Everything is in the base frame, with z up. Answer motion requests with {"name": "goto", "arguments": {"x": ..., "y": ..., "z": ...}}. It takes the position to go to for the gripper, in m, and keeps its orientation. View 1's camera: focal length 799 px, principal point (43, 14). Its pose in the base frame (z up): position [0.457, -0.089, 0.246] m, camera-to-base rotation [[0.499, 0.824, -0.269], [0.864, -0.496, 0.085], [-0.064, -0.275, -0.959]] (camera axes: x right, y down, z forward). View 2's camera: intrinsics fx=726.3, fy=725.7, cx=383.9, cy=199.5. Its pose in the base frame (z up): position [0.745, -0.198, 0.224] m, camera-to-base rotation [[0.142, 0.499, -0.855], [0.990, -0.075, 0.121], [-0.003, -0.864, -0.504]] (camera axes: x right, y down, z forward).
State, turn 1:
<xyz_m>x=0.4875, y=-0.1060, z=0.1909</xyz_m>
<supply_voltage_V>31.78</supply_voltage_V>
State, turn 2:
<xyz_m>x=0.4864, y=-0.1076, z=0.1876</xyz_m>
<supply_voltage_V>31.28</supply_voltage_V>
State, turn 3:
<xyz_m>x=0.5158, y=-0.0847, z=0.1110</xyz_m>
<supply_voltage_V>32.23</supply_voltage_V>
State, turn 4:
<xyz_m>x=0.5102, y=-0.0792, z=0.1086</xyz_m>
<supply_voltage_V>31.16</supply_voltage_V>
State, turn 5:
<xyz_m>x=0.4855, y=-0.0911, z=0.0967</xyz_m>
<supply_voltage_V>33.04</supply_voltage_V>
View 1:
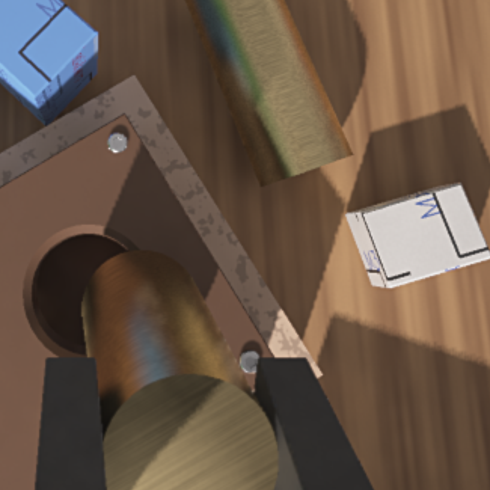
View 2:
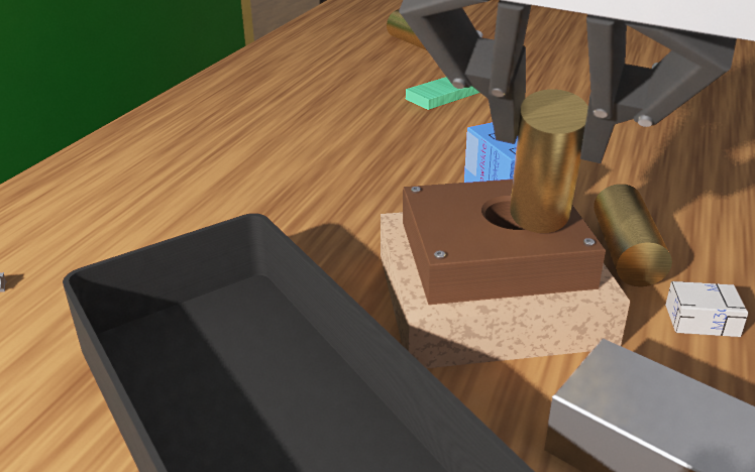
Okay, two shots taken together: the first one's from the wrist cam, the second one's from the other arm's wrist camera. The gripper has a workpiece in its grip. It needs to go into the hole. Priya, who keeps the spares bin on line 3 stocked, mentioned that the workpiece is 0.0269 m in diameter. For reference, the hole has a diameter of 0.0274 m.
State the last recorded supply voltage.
33.04 V
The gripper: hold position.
{"name": "goto", "arguments": {"x": 0.4855, "y": -0.0911, "z": 0.0967}}
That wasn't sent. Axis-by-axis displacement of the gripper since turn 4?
x=-0.0247, y=-0.0119, z=-0.0119
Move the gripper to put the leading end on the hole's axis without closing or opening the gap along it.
{"name": "goto", "arguments": {"x": 0.4770, "y": -0.0998, "z": 0.0967}}
